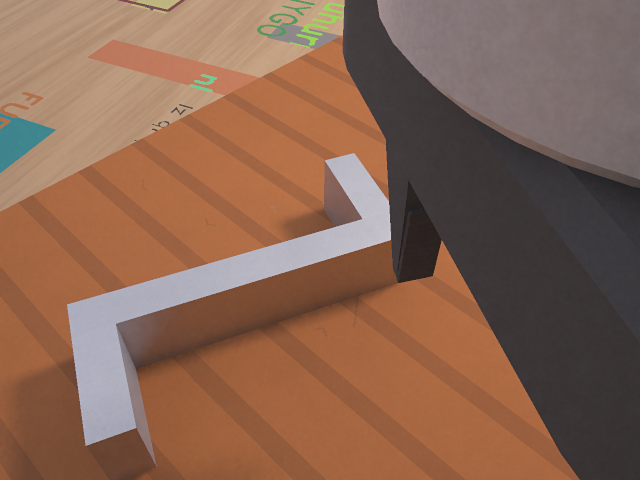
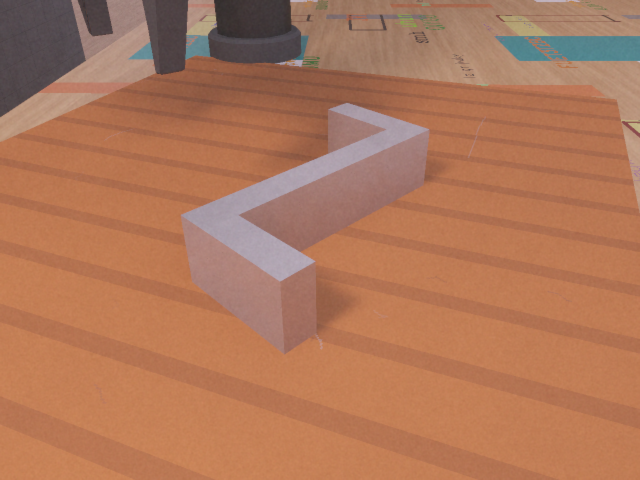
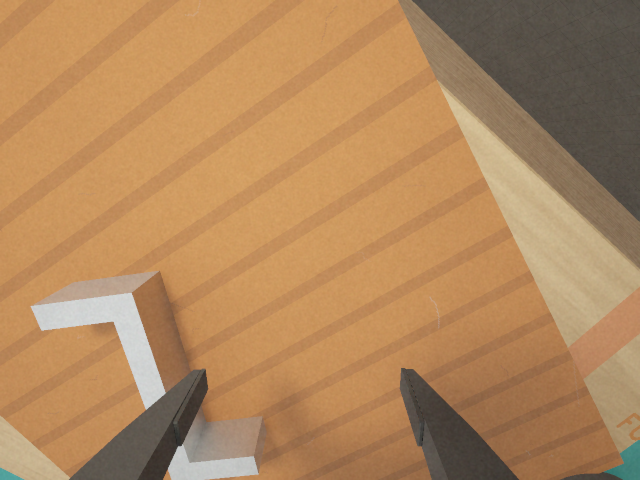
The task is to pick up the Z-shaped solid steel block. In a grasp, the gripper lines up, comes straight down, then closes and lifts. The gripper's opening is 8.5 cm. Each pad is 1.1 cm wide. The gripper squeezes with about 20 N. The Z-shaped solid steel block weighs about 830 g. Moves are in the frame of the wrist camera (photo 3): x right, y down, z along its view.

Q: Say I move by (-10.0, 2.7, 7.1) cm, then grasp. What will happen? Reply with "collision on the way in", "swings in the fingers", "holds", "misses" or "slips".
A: holds

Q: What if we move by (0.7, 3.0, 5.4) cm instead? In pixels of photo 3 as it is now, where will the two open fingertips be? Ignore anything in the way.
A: (250, 389) and (390, 389)
